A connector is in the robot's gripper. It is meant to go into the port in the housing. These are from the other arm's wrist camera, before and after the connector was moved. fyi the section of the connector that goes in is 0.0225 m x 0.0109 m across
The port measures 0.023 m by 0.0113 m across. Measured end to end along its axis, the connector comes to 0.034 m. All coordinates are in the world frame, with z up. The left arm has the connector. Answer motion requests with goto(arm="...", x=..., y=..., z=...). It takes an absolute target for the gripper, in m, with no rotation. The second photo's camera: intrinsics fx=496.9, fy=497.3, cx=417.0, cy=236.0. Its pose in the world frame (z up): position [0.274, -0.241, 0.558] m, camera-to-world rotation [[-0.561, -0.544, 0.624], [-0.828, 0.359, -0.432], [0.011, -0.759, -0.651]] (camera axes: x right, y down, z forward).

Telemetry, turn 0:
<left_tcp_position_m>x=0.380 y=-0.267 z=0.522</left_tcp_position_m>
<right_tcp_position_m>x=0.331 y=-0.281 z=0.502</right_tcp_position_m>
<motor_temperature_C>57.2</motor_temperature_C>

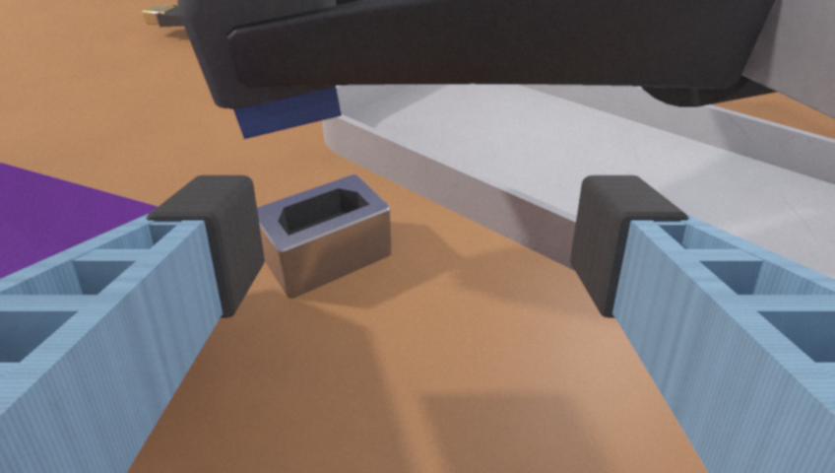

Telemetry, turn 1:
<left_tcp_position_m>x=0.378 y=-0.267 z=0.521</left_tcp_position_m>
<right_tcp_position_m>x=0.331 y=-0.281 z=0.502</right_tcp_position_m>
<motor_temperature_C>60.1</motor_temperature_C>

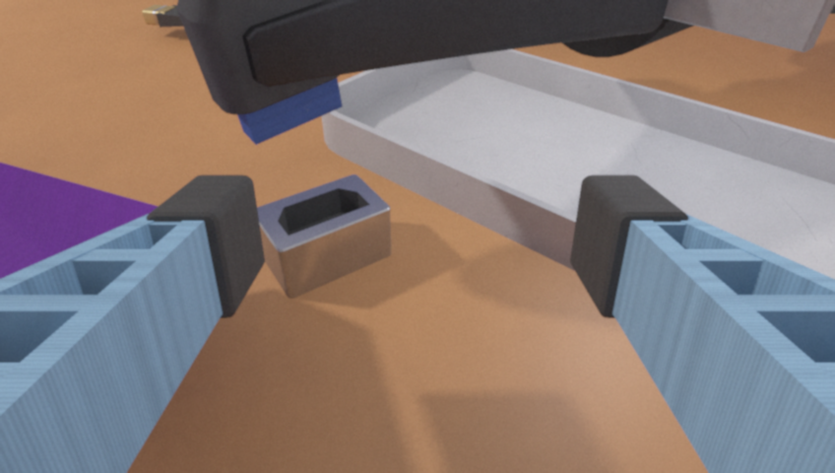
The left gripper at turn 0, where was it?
x=0.380 y=-0.267 z=0.522
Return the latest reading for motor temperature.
60.1 C
